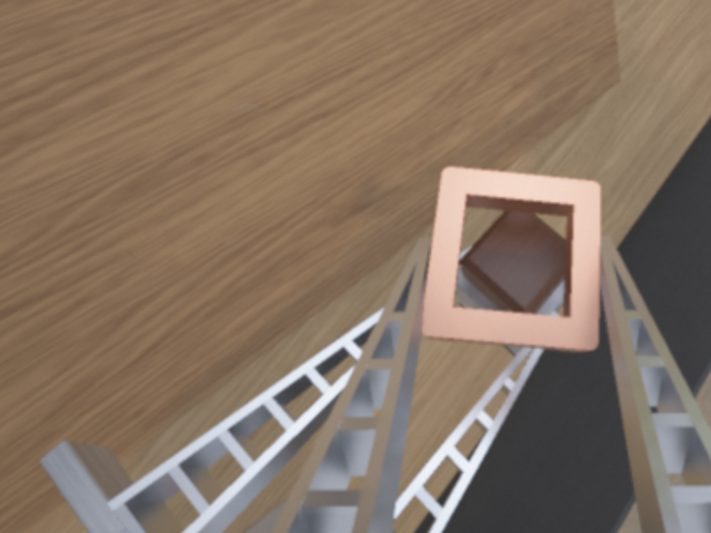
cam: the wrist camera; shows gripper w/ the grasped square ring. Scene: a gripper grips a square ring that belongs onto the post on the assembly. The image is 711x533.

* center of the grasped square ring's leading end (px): x=512, y=262
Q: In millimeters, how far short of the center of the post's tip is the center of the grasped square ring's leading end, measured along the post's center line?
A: Unclear when looking along the axis: about 0 to 14 mm. A look from the side would settle it.
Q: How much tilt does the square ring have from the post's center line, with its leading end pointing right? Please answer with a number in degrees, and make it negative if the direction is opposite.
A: -3
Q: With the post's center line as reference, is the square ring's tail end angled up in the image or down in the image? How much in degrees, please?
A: down, 2 deg
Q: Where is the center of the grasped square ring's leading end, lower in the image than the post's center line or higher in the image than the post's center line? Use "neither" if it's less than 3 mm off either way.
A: lower
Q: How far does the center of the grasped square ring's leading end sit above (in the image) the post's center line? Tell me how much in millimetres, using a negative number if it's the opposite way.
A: -4.5
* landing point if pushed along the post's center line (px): x=511, y=272
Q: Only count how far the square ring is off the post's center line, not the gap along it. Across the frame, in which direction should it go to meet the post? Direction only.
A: right
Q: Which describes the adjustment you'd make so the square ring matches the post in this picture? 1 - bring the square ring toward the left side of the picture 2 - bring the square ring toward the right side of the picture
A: 2
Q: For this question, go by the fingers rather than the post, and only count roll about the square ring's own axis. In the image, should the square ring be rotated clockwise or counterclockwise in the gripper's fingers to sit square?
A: counterclockwise
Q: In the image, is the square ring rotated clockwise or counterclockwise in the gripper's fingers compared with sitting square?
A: clockwise
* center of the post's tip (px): x=520, y=254
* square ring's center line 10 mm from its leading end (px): x=515, y=254
